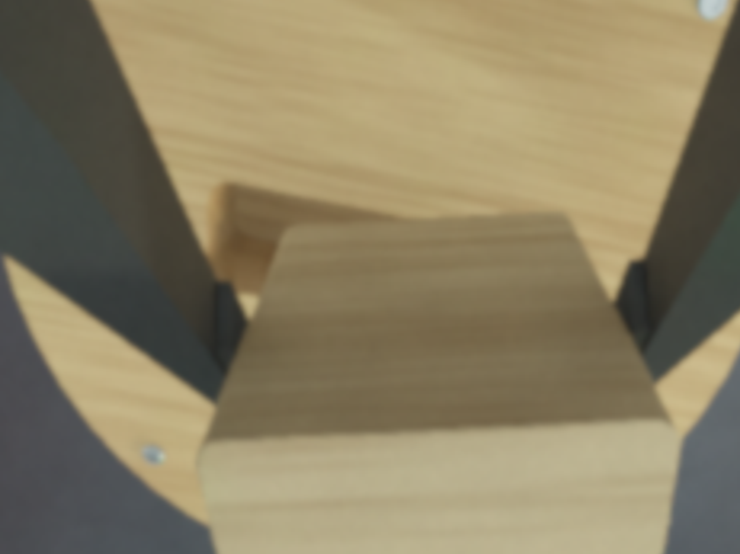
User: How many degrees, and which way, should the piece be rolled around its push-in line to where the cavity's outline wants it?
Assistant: 14° clockwise.
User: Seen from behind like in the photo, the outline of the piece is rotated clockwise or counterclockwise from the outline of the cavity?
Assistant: counterclockwise
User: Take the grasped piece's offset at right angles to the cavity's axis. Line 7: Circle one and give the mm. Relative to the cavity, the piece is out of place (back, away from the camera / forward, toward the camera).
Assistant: Forward, toward the camera, 13.0 mm
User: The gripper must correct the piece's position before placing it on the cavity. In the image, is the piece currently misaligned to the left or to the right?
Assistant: To the right
